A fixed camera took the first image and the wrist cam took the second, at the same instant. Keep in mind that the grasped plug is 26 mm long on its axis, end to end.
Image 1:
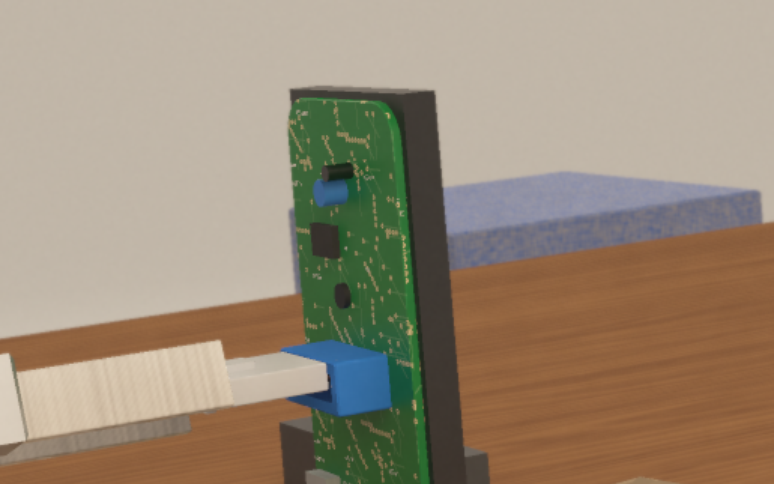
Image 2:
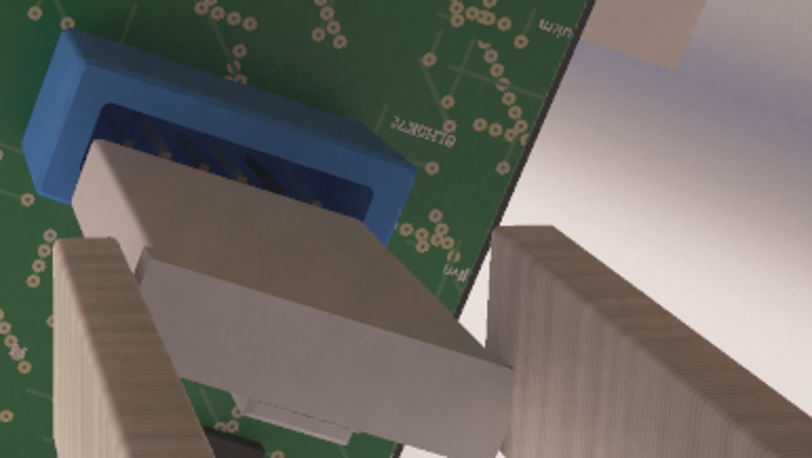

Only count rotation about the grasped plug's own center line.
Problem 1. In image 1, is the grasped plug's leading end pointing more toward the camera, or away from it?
away
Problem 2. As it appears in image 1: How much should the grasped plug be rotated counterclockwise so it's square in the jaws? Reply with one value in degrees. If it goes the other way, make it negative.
19
